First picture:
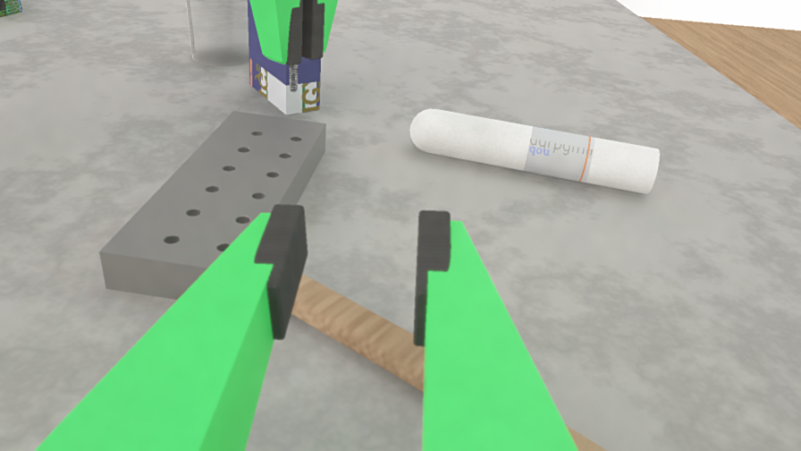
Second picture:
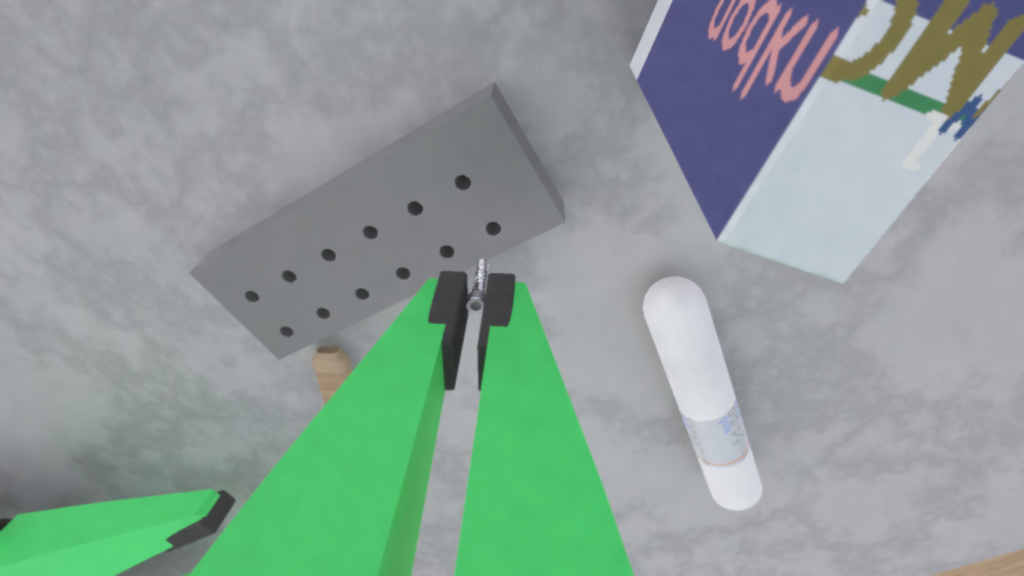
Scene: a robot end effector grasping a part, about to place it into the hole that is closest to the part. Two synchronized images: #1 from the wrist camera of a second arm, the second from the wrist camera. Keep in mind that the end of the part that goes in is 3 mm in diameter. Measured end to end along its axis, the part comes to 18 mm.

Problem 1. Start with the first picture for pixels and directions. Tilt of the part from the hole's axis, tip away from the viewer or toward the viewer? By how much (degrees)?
0 degrees
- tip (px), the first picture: (293, 91)
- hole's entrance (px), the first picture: (296, 138)
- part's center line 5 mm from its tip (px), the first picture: (293, 77)
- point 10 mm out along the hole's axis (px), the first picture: (296, 114)
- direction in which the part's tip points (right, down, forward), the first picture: [-0.10, 0.85, 0.52]
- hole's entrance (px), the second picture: (493, 229)
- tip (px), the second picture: (483, 263)
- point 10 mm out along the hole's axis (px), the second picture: (490, 247)
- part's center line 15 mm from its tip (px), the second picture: (477, 298)
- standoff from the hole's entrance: 19.0 mm
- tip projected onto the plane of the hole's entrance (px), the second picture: (489, 226)
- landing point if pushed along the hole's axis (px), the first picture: (293, 138)
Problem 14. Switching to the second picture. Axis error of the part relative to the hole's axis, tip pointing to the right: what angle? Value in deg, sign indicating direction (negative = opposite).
0
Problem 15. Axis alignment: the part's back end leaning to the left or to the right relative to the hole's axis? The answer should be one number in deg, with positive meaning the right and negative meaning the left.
0
